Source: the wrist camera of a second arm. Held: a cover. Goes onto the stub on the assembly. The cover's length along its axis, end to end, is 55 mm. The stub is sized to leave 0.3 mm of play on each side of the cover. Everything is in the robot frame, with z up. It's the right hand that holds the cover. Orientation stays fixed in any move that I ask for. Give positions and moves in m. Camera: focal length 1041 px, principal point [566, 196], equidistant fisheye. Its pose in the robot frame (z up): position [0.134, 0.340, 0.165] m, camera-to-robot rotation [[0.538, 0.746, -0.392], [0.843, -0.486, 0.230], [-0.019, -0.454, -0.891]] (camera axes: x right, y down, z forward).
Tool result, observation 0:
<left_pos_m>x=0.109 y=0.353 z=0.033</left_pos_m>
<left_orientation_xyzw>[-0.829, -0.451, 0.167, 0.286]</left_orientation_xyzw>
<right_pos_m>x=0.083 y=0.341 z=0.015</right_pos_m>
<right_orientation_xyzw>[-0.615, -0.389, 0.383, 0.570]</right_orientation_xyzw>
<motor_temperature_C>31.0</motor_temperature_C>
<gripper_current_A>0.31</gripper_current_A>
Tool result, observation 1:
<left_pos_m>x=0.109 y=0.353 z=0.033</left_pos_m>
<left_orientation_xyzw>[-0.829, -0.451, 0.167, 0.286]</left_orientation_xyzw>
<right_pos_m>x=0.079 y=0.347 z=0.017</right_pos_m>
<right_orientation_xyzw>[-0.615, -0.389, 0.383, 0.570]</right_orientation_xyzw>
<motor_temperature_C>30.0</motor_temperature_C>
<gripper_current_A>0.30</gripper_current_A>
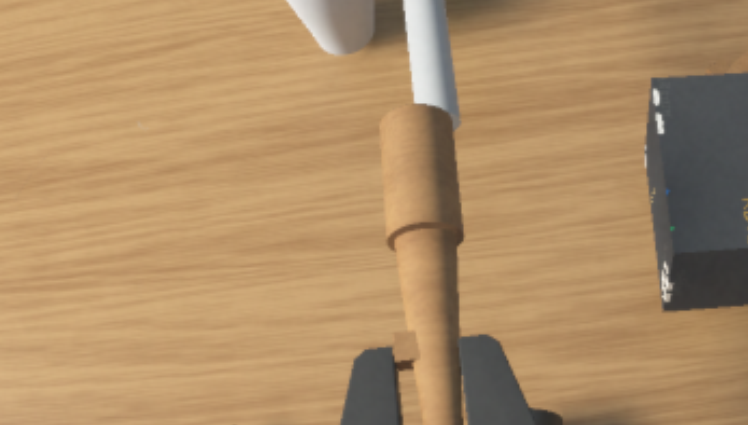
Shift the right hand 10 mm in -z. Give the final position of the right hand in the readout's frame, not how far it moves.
x=0.079 y=0.347 z=0.007

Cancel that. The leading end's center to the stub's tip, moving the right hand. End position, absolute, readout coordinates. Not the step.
x=0.077 y=0.352 z=0.010

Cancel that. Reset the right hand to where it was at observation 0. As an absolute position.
x=0.083 y=0.341 z=0.015
